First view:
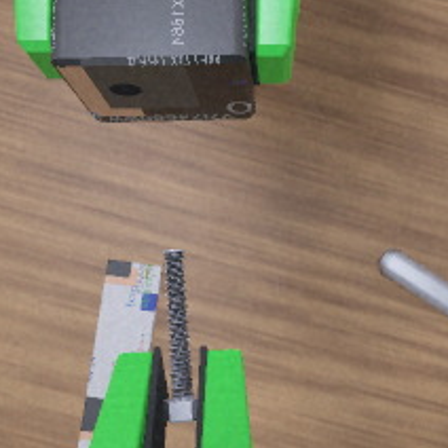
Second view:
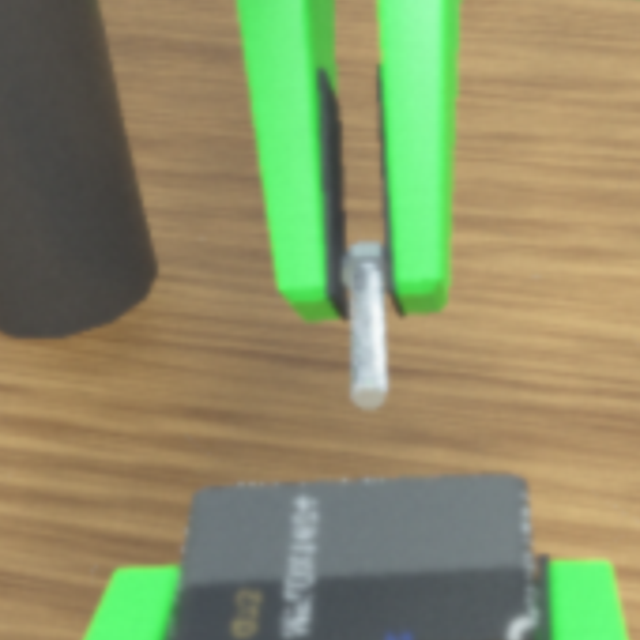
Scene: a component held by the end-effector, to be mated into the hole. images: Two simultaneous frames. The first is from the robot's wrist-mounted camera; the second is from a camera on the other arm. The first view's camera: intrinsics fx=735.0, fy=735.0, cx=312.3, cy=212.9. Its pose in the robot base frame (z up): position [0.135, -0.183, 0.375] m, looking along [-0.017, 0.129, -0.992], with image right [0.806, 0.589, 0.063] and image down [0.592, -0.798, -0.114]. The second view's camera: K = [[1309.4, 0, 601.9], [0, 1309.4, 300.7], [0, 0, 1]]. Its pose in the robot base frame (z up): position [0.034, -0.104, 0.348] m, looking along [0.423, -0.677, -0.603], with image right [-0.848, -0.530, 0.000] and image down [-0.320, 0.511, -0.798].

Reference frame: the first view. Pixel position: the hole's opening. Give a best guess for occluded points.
[125, 89]
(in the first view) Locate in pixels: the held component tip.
[173, 250]
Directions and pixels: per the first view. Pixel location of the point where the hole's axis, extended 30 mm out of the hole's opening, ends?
[121, 266]
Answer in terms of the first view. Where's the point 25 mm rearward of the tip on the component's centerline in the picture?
[182, 398]
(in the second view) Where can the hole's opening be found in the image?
[429, 541]
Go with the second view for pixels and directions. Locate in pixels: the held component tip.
[369, 397]
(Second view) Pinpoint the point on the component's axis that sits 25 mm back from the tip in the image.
[367, 275]
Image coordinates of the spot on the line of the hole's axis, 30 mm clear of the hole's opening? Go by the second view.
[428, 328]
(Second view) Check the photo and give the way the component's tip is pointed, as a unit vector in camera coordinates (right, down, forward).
[0.15, 0.58, -0.80]
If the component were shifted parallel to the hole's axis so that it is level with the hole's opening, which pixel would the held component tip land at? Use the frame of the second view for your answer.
[361, 589]
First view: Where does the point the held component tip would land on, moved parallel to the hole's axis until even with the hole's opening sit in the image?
[174, 104]
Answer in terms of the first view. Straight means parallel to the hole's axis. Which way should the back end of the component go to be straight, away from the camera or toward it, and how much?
Toward the camera, 7 degrees.
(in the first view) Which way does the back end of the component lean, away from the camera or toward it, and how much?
Away from the camera, 7 degrees.
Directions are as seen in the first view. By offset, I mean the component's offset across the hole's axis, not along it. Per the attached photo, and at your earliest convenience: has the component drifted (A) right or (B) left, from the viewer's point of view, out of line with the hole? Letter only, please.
A
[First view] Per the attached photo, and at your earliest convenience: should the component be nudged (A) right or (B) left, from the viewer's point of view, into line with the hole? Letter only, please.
B
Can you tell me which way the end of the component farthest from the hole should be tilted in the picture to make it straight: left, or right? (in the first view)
Left
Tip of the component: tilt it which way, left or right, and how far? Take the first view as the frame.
4° to the right
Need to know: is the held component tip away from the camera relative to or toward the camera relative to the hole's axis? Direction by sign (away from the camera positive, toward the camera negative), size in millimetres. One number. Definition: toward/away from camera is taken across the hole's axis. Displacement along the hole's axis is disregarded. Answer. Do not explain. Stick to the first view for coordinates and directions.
5.7
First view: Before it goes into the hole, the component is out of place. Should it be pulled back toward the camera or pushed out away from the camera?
Pulled back
